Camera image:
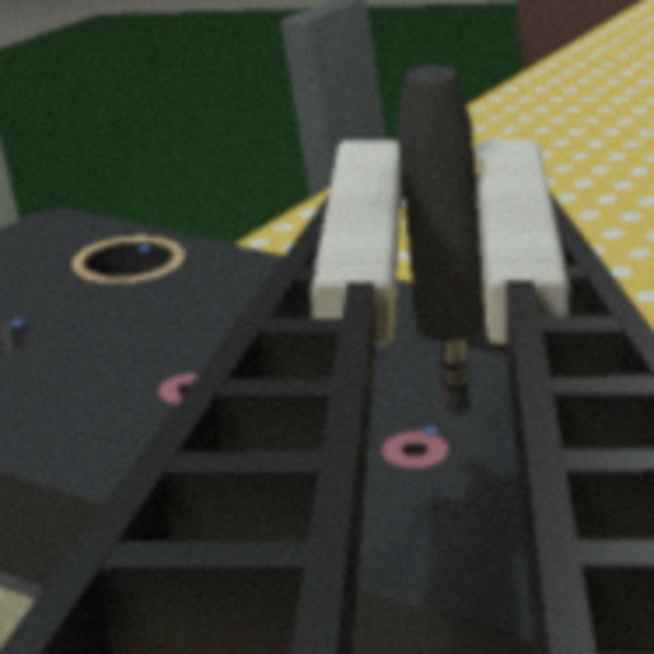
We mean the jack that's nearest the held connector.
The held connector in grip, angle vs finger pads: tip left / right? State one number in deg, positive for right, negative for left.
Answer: 4
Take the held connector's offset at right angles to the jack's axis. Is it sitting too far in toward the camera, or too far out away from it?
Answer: Too far in toward the camera
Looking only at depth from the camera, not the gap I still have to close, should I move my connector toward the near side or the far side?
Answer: Toward the far side.
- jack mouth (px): x=415, y=449
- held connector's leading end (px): x=458, y=410
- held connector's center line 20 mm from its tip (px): x=447, y=283
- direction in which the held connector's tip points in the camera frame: [0.08, 0.90, 0.43]
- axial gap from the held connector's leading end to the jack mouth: 7.3 mm
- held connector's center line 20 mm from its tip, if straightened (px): x=457, y=279
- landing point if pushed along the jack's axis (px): x=458, y=456
